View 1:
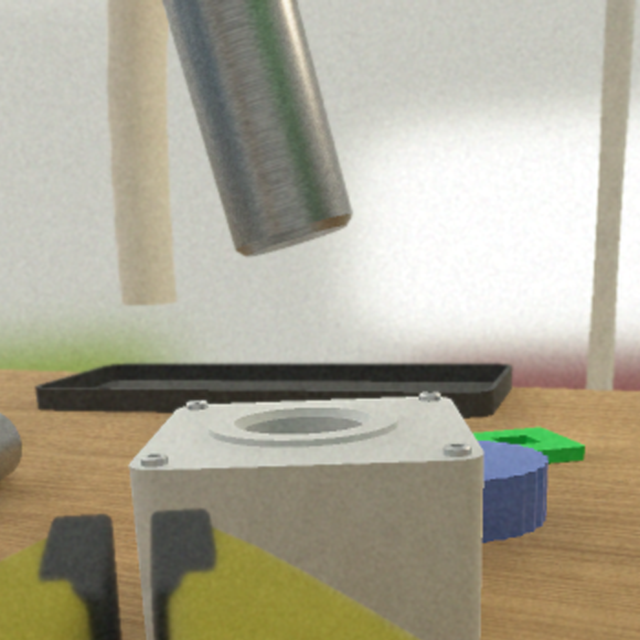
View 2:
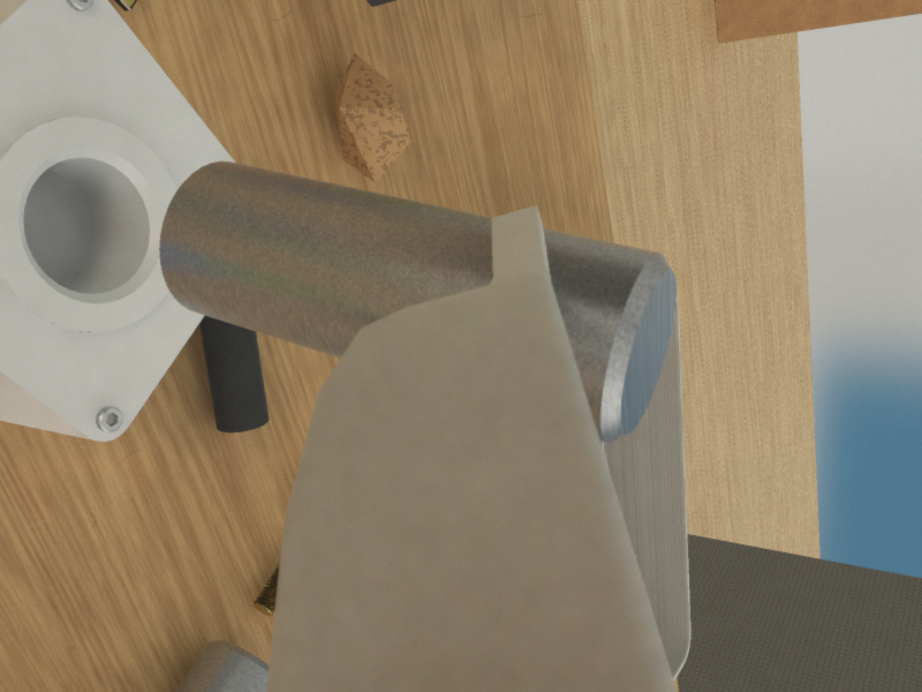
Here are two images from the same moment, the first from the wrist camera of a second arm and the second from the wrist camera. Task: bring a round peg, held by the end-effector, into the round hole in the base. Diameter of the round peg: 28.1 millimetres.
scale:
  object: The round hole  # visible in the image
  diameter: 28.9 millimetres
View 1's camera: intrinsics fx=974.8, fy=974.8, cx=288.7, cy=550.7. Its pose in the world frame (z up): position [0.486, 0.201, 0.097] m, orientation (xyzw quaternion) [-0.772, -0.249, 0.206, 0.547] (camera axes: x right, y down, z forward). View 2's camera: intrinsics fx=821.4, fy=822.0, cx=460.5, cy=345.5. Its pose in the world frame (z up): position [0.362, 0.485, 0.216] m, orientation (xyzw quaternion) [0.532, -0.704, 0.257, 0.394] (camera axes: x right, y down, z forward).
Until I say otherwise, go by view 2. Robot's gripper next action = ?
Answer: Swing the round peg's rear end 13° up in the image and 7° towards the camera, pivoting on its tip. Shift the round peg 2.8 mm up in the image and 3.0 mm away from the camera. Then guide it straight in.
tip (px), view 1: [296, 241]
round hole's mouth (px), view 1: [302, 420]
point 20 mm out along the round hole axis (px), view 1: [299, 334]
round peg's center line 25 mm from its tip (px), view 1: [265, 128]
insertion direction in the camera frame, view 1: [0.05, 0.95, 0.32]
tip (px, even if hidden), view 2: [210, 236]
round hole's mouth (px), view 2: [96, 226]
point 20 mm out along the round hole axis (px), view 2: [154, 223]
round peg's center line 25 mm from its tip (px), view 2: [321, 266]
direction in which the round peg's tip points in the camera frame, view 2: [-0.88, -0.25, 0.41]
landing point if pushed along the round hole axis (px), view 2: [84, 240]
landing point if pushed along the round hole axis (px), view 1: [303, 416]
